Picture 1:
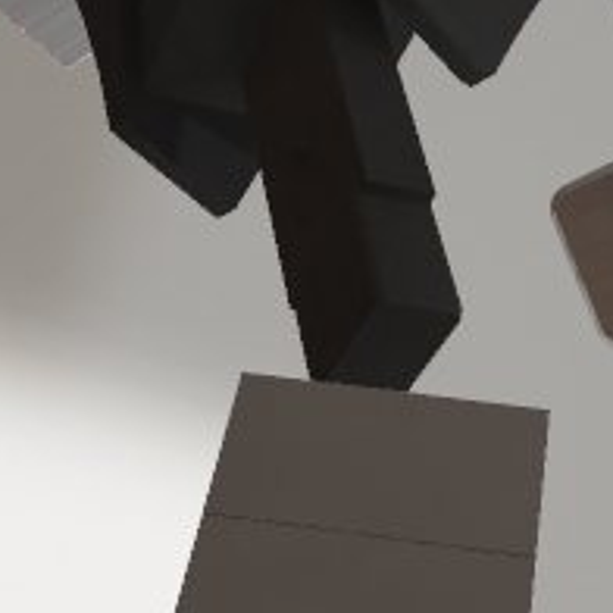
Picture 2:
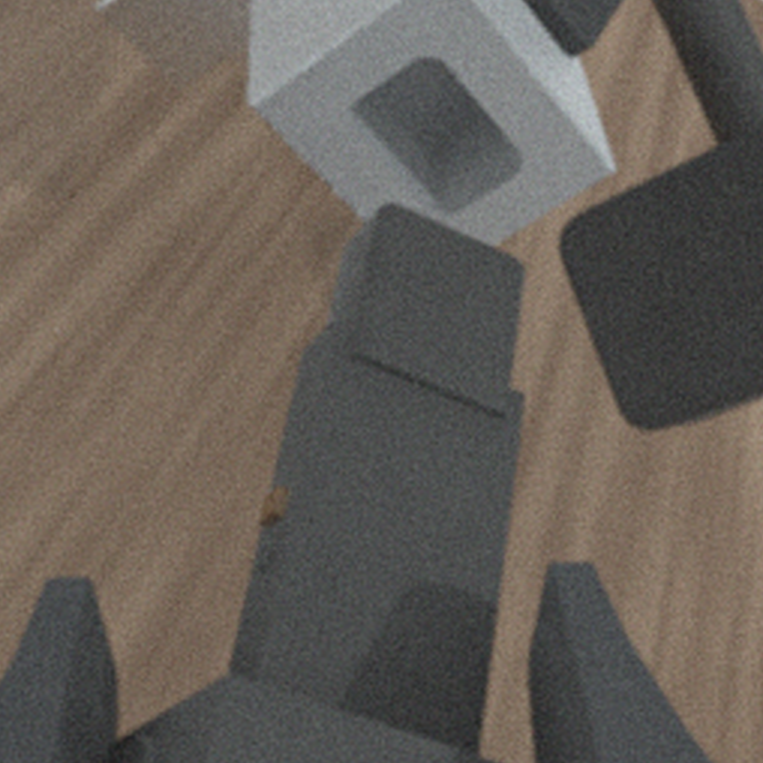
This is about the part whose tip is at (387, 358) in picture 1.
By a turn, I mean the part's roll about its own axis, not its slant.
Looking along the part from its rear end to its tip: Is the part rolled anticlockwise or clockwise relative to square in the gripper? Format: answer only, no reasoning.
Clockwise
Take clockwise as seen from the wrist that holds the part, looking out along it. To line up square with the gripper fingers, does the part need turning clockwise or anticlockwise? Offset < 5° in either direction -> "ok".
Anticlockwise
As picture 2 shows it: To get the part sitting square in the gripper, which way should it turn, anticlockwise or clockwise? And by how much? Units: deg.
Anticlockwise, 25°
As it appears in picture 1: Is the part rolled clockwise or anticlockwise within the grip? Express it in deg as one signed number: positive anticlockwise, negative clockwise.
+25
